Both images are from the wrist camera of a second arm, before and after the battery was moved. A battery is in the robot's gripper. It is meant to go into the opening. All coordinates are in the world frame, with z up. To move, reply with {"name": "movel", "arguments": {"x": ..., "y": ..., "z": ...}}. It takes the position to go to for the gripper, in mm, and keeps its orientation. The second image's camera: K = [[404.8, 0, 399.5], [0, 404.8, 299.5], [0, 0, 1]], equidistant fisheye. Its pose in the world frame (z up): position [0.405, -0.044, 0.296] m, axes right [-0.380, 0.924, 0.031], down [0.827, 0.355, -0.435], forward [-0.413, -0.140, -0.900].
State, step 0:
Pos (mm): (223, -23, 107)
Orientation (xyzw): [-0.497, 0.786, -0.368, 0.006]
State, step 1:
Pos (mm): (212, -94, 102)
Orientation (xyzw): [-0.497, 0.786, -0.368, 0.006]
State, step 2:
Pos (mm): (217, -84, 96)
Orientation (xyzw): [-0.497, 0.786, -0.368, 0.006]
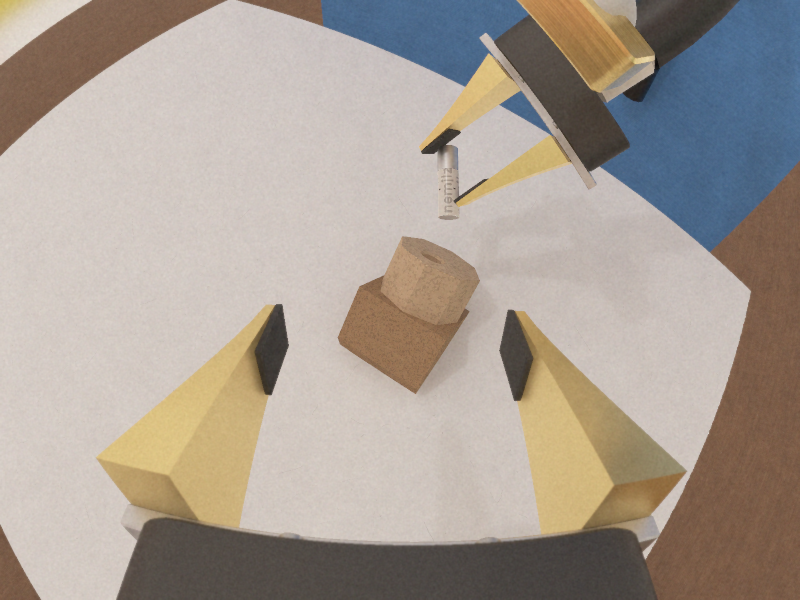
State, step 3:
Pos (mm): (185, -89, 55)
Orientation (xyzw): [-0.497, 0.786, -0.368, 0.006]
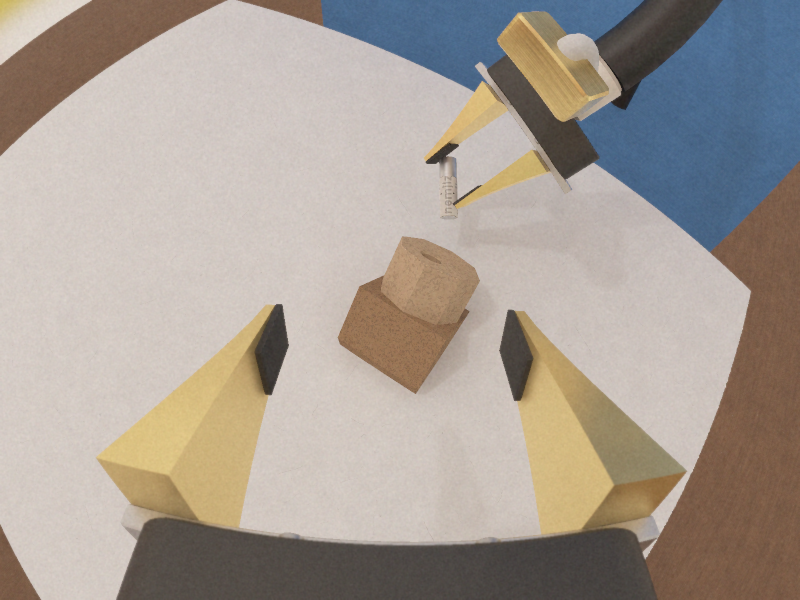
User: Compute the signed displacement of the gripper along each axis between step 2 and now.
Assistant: (-32, -5, -41)
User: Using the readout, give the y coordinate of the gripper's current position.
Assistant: -89 mm
